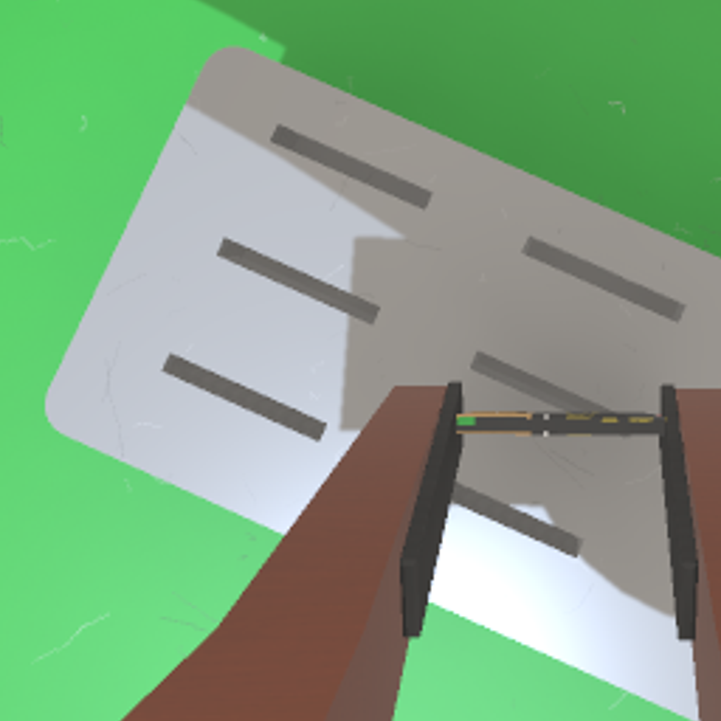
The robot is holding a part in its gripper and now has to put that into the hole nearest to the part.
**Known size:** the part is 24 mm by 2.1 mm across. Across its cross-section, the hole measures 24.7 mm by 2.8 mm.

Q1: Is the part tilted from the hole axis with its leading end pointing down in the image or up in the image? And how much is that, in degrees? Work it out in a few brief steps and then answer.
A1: Leading end at (559, 419)
30 mm back along its center line: (560, 424)
If it were straight, that would be at (553, 449)
The difference has a component of 24.8 px up in the image
At about 8.79 px/mm, that's 24.8 / 8.79 = 2.8 mm
Its back end leans asin(2.8 / 30) = 5° that way, so its leading end points down in the image
=> Down, 5°
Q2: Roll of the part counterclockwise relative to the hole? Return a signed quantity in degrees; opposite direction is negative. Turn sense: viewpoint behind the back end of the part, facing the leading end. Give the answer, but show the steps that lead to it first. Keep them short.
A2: Across its leading end, its midline runs from (474, 419) to (644, 420)
Matched to the hole, that would run from (482, 384) to (637, 454)
So it's rolled about 23° counterclockwise
=> 23
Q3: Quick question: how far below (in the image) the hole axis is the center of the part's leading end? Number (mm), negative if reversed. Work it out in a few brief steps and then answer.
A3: Leading end at (559, 419), hole at (552, 394)
Gap along the axis ≈ 1.4 mm
Pushed straight in, it lands at (559, 418)
Its miss has a component of 23.6 px down in the image
Scale that way ≈ 7.11 px/mm
Offset = 23.6 / 7.11 = 3.3 mm
=> 3.3
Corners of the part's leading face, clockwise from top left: (474, 411), (644, 412), (644, 428), (473, 426)
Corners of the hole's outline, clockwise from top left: (477, 350), (635, 421), (627, 439), (469, 368)
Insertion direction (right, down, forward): [-0.01, 0.08, 1.00]
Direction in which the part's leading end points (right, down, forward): [-0.04, 0.18, 0.98]
